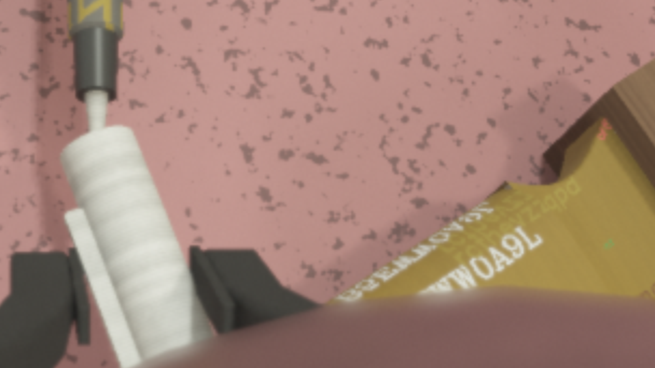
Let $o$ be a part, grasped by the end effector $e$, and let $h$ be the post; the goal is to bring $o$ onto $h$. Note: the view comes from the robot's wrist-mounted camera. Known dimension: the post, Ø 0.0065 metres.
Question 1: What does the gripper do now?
Tilt the part's tail end 20 deg left and 2 deg towards the camera, pivoting on its leading end. Shift the part 2.5 mm away from the camera. Then guide it straight on.
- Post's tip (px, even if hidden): (96, 135)
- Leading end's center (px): (95, 144)
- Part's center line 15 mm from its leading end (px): (135, 245)
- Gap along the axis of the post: 2.4 mm
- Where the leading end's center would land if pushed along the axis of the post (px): (95, 127)
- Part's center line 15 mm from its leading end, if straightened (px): (96, 250)
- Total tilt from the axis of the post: 20 deg
